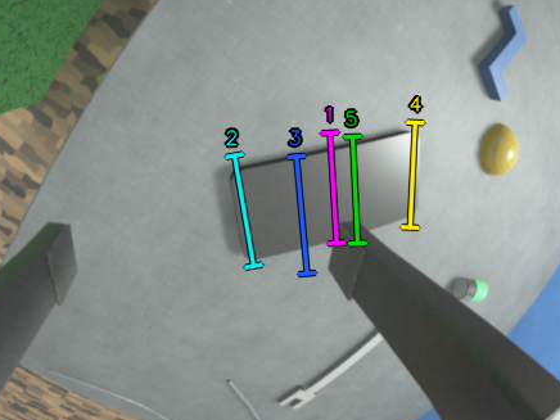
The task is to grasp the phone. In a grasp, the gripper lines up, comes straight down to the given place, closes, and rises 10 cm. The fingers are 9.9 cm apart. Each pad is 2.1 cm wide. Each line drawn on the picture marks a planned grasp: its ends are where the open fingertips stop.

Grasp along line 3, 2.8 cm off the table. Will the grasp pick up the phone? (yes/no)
no
